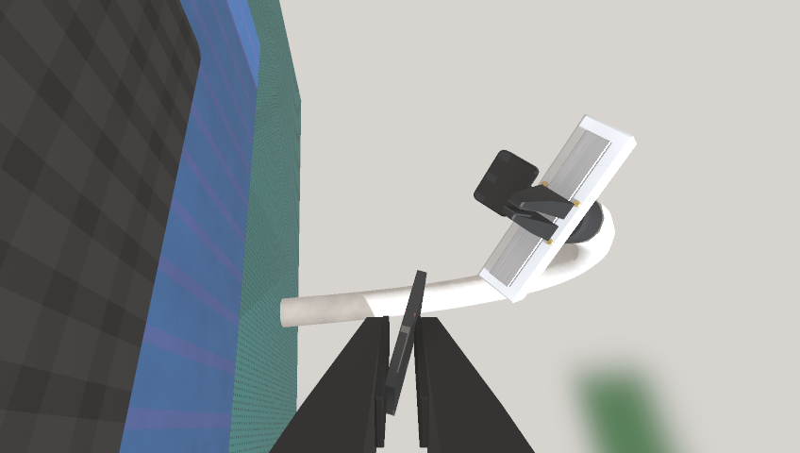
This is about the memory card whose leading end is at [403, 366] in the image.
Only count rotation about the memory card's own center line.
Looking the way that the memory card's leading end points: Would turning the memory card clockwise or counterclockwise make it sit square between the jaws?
Counterclockwise
